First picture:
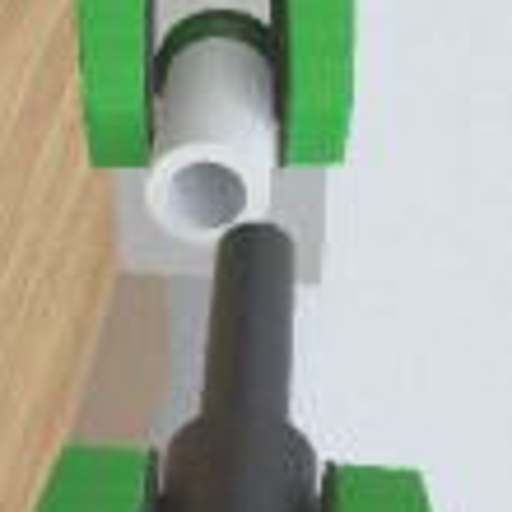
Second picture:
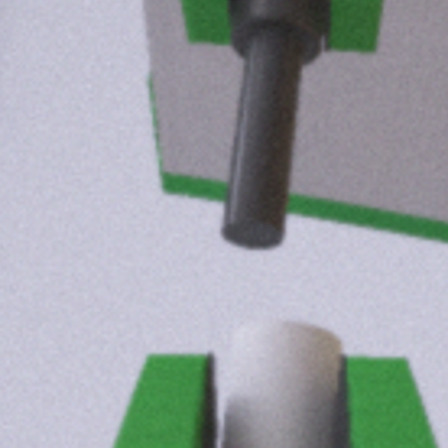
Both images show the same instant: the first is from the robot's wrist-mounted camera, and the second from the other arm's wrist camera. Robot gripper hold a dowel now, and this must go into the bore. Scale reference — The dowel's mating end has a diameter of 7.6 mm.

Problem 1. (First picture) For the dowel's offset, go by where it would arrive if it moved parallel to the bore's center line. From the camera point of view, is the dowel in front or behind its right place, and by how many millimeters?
In front, 2.3 mm
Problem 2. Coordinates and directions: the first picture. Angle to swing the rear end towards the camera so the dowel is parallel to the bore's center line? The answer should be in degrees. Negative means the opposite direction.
-1
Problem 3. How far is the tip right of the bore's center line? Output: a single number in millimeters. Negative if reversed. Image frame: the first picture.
5.3
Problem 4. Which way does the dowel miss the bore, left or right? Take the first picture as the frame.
right
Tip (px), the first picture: x=255, y=253
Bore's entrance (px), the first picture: x=207, y=195
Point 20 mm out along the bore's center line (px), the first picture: x=192, y=319
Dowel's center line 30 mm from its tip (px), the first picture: x=240, y=477
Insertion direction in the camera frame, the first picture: [0.07, -0.73, 0.68]
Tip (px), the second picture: x=252, y=236
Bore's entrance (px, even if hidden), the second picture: x=288, y=341
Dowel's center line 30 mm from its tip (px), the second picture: x=277, y=36
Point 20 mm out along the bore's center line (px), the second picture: x=303, y=191
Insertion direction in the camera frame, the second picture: [-0.10, 0.95, -0.30]
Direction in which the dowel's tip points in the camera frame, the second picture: [-0.10, 0.95, -0.28]
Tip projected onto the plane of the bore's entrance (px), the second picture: x=241, y=331
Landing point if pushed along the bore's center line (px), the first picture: x=260, y=181
